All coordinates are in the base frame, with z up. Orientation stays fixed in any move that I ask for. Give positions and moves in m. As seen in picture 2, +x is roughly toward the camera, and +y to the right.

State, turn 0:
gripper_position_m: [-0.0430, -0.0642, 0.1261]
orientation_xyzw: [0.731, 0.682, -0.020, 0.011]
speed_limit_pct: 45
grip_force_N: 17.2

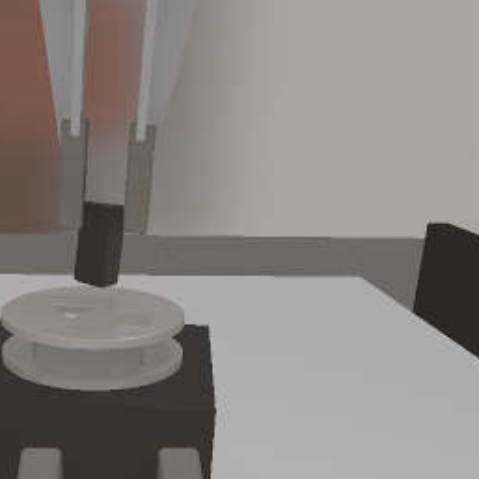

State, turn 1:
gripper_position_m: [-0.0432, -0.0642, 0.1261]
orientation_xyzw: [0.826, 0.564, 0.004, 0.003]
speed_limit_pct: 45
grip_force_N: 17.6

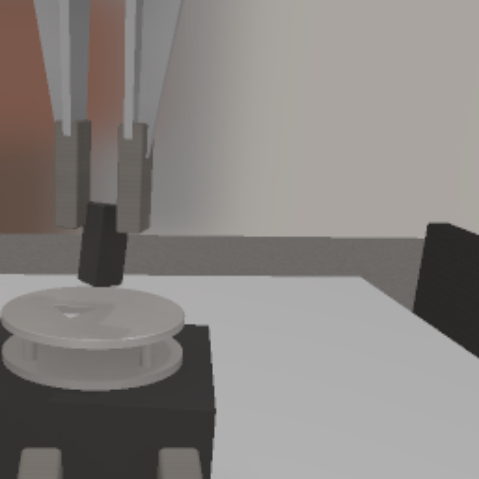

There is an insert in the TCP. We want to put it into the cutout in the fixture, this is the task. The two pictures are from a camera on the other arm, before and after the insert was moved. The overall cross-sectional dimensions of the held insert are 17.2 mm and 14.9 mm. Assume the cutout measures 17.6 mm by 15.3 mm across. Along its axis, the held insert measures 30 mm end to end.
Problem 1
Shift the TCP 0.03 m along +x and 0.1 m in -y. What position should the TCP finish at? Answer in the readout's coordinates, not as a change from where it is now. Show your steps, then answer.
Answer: Now at [-0.0432, -0.0642, 0.1261]
Move by [0.0300, -0.1000, 0.0000]
x: -0.0432 + 0.0300 = -0.0132
y: -0.0642 - 0.1000 = -0.1642
z: 0.1261 + 0.0000 = 0.1261
Answer: [-0.0132, -0.1642, 0.1261]
